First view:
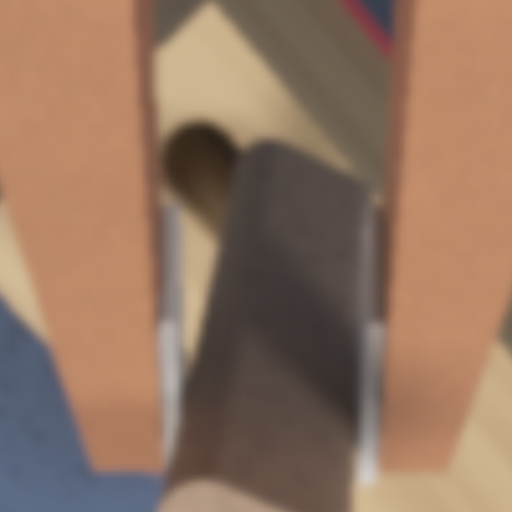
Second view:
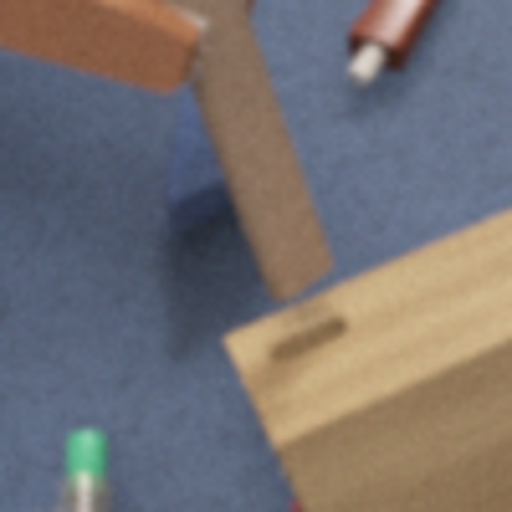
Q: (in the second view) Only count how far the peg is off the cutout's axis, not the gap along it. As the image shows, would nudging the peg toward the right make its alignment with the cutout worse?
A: Yes
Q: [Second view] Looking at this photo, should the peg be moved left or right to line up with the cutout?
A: It should be moved left.
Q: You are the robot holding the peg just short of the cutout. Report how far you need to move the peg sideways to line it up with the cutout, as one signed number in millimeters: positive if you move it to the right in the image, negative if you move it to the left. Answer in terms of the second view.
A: -2.7 mm
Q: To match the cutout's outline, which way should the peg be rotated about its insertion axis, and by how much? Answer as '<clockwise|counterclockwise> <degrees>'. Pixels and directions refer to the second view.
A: clockwise 23
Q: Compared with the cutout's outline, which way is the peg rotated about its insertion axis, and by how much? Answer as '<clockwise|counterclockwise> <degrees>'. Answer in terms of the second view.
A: counterclockwise 23
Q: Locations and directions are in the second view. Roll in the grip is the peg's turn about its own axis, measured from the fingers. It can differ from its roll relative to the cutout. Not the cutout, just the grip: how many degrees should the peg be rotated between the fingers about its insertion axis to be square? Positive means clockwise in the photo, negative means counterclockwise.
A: -24°
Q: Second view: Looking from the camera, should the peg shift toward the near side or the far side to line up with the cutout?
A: Near side
